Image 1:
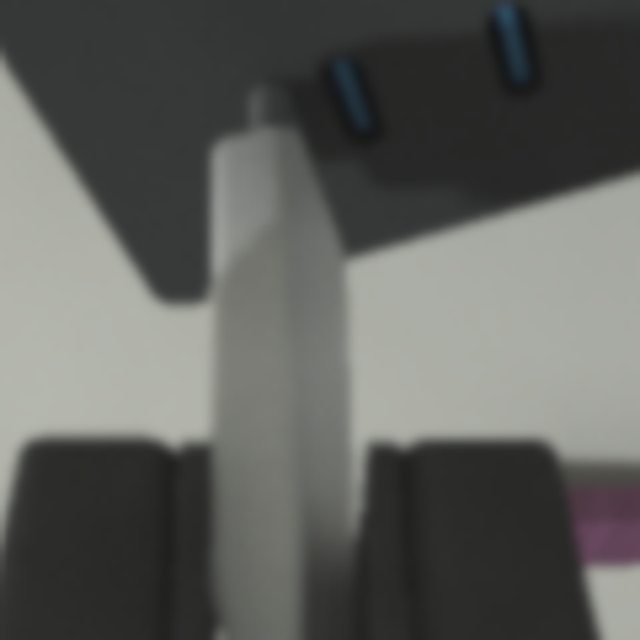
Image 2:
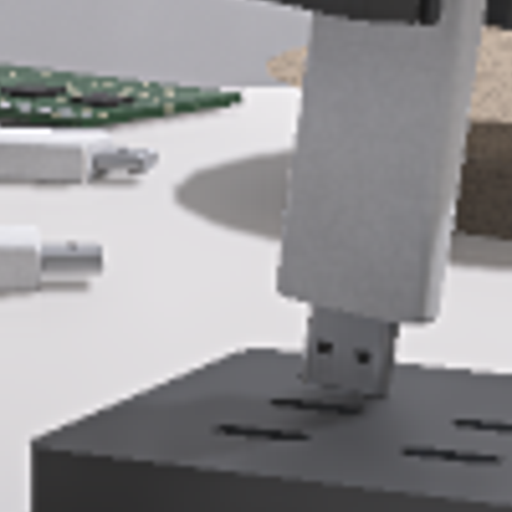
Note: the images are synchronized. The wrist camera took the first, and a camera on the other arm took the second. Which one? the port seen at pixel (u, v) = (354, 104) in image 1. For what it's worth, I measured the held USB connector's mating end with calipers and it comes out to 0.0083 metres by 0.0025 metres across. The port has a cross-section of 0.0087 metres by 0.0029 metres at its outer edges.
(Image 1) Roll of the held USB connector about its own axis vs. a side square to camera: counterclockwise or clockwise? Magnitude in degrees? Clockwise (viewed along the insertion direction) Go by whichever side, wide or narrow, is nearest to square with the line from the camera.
16.2 deg counterclockwise
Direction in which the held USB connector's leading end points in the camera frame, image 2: [-0.16, 0.94, 0.31]
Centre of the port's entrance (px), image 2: (316, 406)
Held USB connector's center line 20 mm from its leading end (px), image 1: (284, 361)
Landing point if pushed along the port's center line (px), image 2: (344, 395)
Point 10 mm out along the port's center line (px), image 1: (374, 222)
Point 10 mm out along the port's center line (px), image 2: (316, 289)
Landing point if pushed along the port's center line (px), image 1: (281, 122)
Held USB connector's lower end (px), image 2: (344, 388)
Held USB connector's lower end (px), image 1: (282, 129)

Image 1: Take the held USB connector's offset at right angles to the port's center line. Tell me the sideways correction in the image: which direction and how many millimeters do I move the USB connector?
Right, 5.0 mm

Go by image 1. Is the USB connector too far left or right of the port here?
left
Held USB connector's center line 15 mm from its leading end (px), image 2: (369, 215)

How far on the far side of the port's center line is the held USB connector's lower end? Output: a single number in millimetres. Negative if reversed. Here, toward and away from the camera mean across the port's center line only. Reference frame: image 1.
0.4

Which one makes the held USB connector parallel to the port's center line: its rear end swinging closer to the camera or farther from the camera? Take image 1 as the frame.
Farther

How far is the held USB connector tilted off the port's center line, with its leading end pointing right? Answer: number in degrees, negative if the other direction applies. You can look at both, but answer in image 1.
5.5

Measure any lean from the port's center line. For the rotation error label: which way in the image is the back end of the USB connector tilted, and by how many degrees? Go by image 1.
Left, 5.5°
